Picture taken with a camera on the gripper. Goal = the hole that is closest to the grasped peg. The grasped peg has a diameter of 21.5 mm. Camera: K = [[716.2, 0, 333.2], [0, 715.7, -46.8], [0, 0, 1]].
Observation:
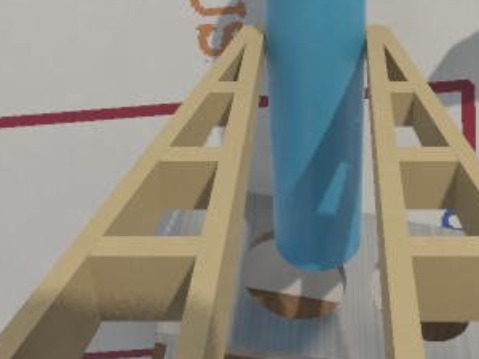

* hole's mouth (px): [294, 271]
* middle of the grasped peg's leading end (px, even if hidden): [318, 241]
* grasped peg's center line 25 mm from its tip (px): [317, 163]
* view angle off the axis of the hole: 42 degrees
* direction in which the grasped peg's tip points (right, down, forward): [0.00, 0.90, 0.43]
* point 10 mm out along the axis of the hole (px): [303, 242]
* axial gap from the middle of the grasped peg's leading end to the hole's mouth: 8.4 mm
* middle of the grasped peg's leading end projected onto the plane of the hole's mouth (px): [310, 265]
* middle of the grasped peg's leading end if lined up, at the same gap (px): [301, 247]
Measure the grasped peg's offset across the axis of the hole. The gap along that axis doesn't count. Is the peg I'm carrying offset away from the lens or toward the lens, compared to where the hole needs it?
It's offset away from the lens.
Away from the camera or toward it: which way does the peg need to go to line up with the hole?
toward
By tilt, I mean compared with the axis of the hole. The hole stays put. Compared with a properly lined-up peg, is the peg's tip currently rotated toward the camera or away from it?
The tip is rotated 3° away from the camera.
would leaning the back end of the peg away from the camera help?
yes
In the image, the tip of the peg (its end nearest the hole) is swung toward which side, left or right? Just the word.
right
